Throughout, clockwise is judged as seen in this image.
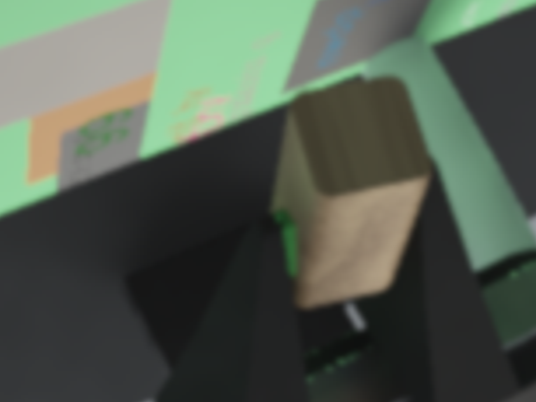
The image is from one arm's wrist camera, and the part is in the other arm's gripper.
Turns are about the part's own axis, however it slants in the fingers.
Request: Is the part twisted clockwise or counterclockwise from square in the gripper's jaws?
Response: Clockwise
